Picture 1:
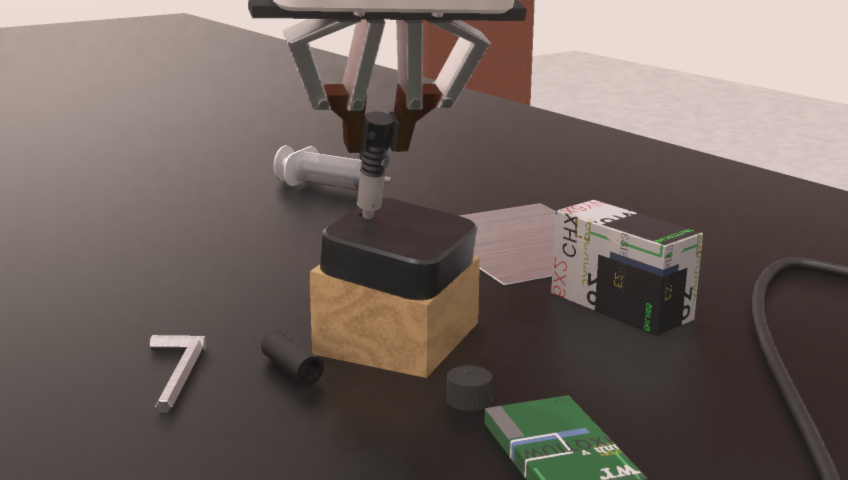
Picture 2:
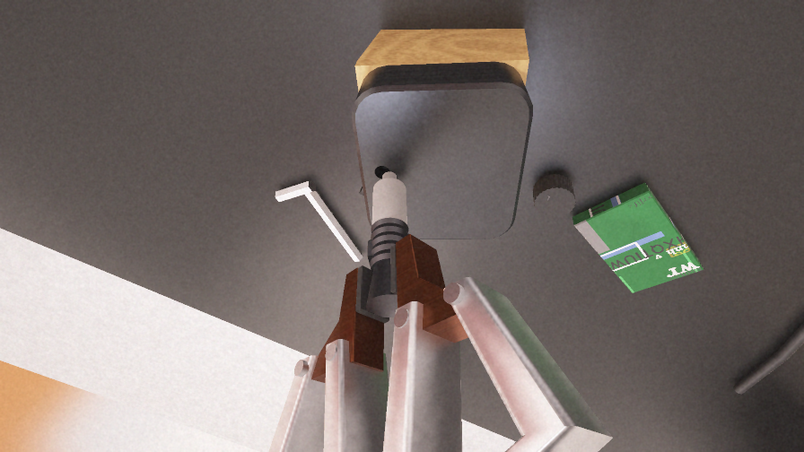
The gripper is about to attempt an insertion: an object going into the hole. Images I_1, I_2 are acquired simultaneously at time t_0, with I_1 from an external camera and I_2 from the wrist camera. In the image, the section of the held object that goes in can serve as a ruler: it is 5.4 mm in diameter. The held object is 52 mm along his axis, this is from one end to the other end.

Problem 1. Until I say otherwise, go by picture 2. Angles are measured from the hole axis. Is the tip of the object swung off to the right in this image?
No.
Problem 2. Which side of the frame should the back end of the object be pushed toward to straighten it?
Left
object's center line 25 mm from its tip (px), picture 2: (389, 230)
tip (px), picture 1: (367, 216)
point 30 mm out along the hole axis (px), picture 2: (371, 227)
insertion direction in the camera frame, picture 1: [-0.11, 0.92, 0.38]
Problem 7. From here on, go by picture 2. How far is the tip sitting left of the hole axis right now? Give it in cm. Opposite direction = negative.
-0.3
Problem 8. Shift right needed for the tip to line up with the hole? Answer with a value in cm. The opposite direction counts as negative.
-0.3
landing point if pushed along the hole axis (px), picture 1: (367, 217)
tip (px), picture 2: (389, 176)
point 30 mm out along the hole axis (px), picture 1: (370, 155)
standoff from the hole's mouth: 0.1 cm
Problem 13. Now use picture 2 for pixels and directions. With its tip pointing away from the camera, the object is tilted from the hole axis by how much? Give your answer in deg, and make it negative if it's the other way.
-7
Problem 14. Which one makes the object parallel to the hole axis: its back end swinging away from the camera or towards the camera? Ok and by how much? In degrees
7° towards
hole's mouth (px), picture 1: (364, 215)
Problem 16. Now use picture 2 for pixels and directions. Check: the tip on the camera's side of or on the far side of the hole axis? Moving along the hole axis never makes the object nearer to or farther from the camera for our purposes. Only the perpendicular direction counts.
far side
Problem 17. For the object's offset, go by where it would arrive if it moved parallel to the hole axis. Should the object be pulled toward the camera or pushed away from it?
pulled
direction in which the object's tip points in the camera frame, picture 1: [-0.12, 0.84, 0.53]
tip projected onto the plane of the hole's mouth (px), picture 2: (389, 176)
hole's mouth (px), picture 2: (382, 172)
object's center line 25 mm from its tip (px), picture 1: (373, 170)
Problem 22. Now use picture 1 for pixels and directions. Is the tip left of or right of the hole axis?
right
